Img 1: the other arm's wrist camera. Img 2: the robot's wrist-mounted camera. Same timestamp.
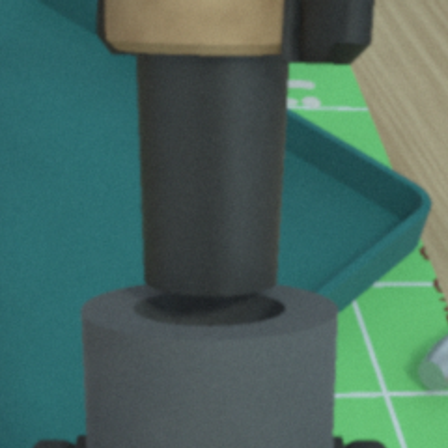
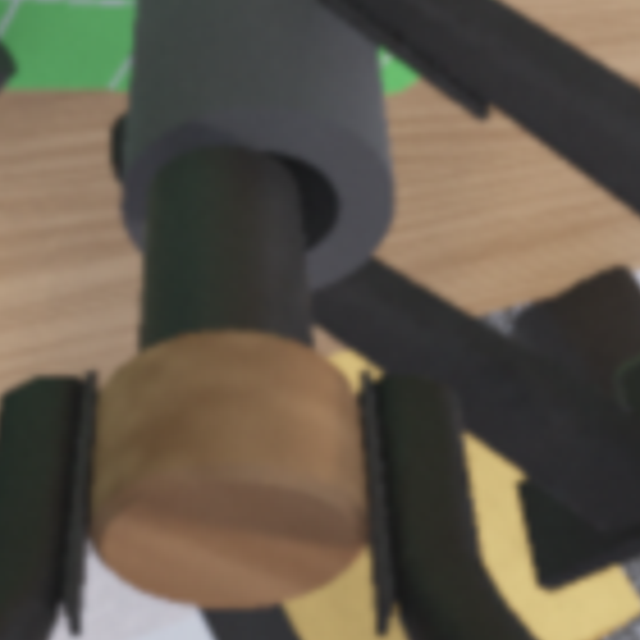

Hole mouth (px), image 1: [209, 307]
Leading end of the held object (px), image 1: [210, 280]
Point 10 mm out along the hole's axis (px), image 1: [209, 216]
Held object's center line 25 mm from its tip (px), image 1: [213, 46]
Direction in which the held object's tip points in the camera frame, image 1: [-0.01, 0.92, 0.40]
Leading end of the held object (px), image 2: [222, 200]
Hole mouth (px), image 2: [257, 210]
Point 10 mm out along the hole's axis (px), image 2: [259, 283]
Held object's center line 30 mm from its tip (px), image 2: [228, 454]
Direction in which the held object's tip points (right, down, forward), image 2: [-0.02, -0.76, 0.65]
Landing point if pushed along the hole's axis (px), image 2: [222, 186]
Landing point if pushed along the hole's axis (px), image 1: [210, 297]
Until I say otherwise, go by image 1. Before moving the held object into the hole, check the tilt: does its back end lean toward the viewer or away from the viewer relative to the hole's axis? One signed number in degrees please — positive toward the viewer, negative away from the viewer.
1
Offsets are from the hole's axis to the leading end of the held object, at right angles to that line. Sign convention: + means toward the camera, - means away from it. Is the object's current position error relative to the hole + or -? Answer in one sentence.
The error is -.
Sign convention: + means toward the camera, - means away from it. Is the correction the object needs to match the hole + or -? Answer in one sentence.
The correction is +.
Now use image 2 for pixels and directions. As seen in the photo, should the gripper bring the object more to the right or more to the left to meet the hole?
It should bring it more to the right.
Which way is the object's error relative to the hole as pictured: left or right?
Left
